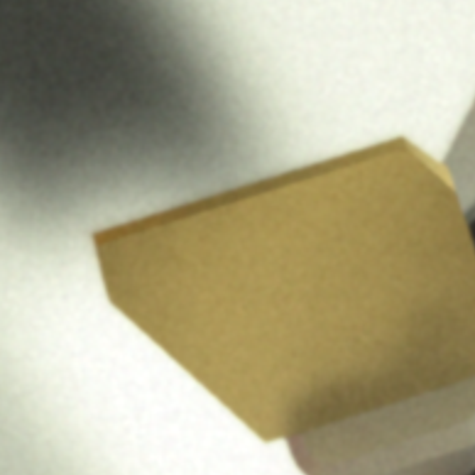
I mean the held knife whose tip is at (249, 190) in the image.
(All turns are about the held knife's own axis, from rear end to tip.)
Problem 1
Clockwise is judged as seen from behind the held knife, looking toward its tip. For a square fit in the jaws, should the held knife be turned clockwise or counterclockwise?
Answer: clockwise

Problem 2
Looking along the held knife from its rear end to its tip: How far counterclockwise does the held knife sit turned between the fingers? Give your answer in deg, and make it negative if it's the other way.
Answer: 28
